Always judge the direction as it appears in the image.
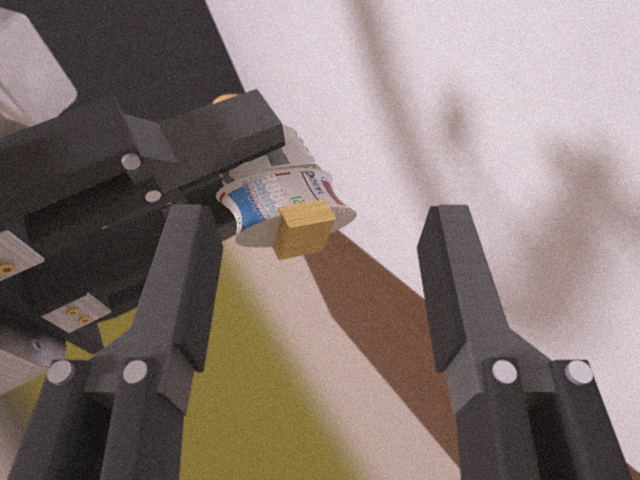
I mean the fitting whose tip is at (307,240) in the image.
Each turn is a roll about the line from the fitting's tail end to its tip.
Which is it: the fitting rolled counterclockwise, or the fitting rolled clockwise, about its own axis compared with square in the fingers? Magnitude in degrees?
Clockwise, 20 deg
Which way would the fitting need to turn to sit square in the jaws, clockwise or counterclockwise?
Counterclockwise
